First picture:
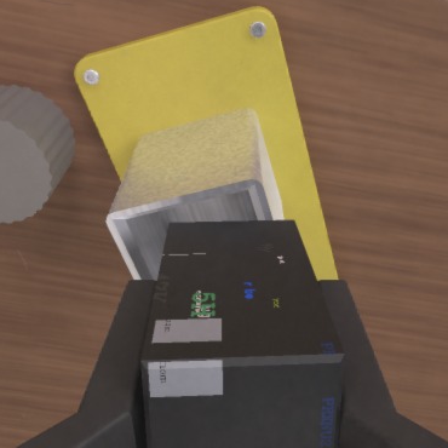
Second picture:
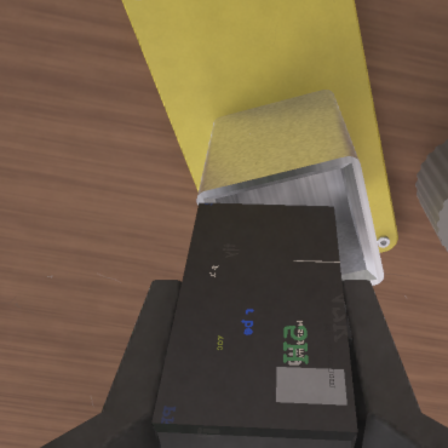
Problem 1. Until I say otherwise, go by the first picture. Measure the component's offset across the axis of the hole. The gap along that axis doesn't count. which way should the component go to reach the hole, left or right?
left

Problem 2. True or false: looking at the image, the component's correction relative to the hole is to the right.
False

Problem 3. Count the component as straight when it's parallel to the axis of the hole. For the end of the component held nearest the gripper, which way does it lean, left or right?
right

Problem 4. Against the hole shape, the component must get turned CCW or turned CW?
CCW

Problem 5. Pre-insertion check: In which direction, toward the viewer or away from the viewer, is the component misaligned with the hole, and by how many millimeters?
Away from the viewer, 0.7 mm

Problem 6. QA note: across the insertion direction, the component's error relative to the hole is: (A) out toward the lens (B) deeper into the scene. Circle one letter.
B

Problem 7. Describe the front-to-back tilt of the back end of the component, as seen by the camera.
Leaning toward the camera

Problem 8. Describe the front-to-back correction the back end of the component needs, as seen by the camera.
Leaning away from the camera

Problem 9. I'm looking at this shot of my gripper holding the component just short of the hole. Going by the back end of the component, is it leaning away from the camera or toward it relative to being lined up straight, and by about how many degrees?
Toward the camera, 10.2°
